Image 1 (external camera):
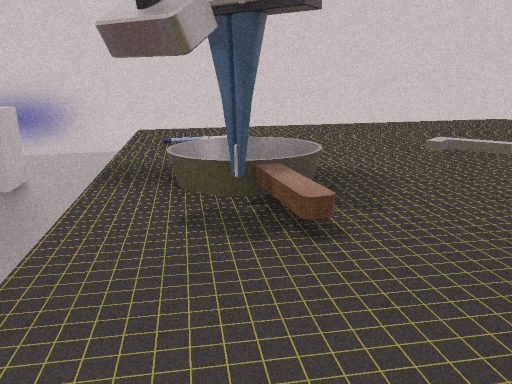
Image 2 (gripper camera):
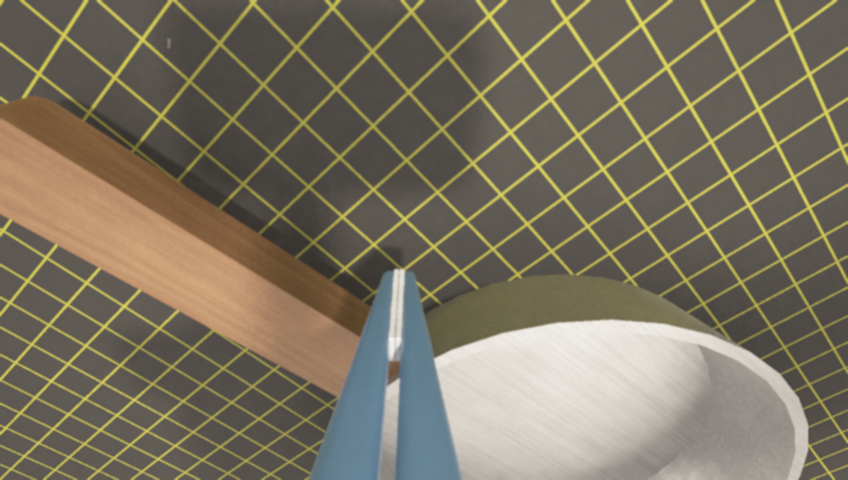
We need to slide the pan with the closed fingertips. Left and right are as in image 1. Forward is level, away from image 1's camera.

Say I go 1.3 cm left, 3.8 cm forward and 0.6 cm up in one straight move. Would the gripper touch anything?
Yes.
